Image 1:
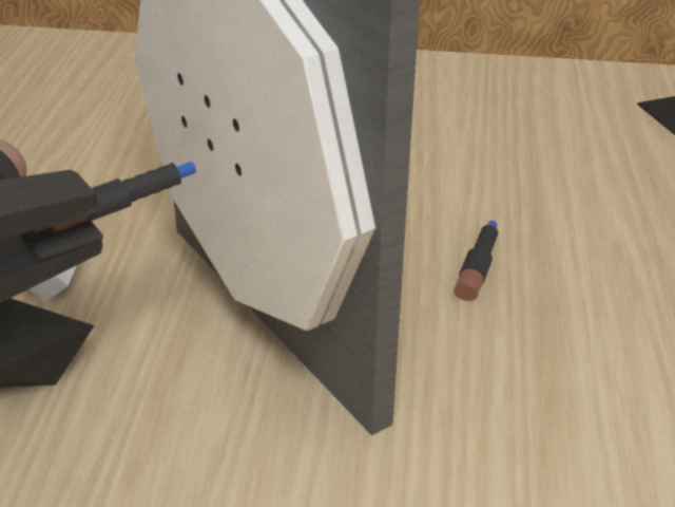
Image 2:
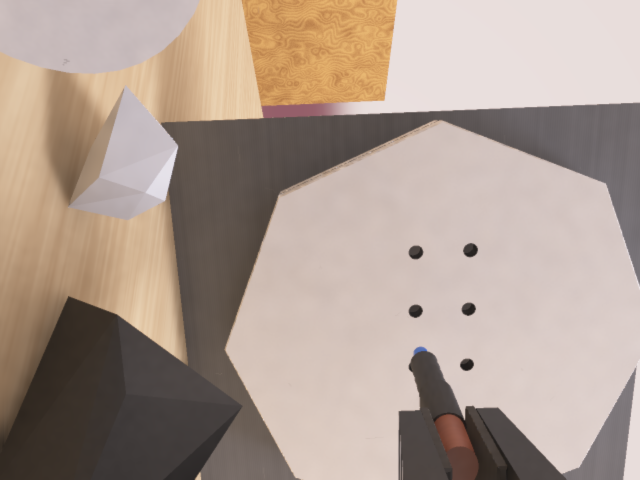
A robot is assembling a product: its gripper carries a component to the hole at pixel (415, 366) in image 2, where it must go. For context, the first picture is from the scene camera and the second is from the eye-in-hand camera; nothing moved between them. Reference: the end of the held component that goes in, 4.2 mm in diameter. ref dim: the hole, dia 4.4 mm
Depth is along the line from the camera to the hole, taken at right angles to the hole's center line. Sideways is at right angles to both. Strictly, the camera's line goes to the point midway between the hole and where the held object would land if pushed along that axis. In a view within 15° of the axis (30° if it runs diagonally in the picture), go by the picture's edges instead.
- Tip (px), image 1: [193, 167]
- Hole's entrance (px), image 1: [238, 169]
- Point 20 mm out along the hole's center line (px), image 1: [182, 188]
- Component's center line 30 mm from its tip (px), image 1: [108, 198]
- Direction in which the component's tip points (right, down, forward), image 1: [0.82, -0.36, 0.44]
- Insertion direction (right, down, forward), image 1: [0.82, -0.33, 0.47]
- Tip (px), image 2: [420, 352]
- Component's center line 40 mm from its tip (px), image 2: [449, 437]
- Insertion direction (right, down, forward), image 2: [0.00, -0.24, 0.97]
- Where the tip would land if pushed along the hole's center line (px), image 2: [413, 336]
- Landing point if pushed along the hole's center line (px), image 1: [222, 157]
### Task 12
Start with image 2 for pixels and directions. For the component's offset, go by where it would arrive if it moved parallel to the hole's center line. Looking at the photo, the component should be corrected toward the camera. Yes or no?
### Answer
No
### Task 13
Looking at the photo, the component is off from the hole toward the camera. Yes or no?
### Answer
Yes
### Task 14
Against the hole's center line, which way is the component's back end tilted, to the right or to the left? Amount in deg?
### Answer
Left, 2.1°
